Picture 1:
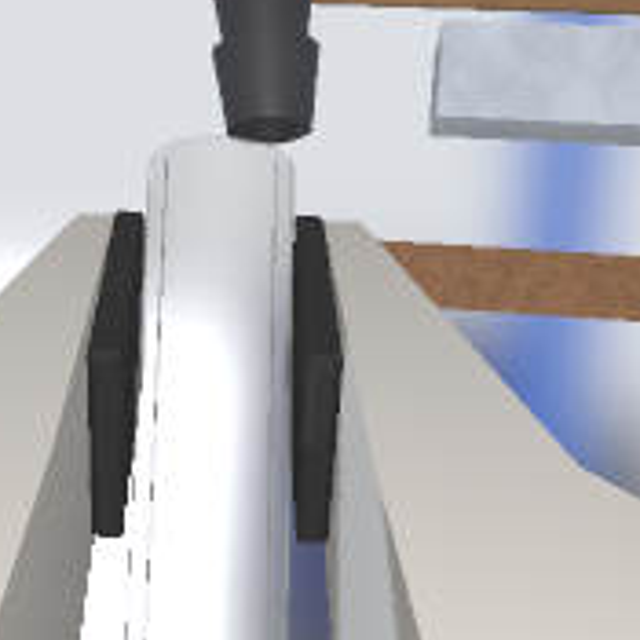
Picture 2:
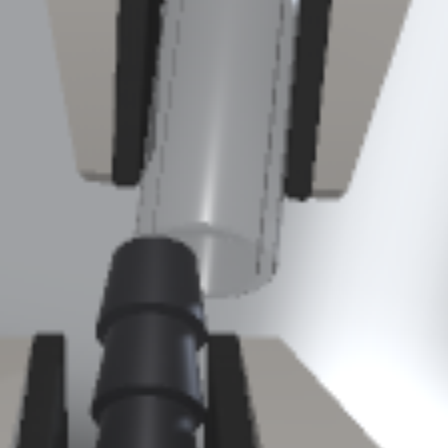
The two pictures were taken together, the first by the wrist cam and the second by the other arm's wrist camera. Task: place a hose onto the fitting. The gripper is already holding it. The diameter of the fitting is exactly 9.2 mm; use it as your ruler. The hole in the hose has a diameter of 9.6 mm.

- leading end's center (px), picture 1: (221, 165)
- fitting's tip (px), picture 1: (269, 131)
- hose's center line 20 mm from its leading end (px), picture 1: (213, 392)
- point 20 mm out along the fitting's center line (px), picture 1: (282, 367)
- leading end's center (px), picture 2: (204, 264)
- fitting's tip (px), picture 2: (154, 261)
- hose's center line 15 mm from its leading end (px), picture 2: (220, 117)
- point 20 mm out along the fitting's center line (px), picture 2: (162, 77)
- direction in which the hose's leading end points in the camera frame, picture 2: [-0.11, 0.93, -0.35]
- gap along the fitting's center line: 2 mm
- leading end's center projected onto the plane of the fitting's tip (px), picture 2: (203, 283)
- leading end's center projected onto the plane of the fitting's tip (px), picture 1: (220, 144)

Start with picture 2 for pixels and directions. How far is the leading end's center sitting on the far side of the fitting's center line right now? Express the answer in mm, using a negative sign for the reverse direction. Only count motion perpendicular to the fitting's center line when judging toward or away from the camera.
3

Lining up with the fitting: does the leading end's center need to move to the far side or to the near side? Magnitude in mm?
3 mm to the near side

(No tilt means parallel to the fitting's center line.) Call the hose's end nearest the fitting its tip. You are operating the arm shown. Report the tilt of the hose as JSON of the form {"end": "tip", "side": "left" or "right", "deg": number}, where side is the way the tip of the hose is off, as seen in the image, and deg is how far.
{"end": "tip", "side": "left", "deg": 4}

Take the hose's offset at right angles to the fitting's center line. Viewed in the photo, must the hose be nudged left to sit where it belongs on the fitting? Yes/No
Yes

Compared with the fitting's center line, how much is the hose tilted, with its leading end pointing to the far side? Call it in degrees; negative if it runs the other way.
6

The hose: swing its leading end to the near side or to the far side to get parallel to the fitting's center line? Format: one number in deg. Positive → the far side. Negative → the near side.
-6
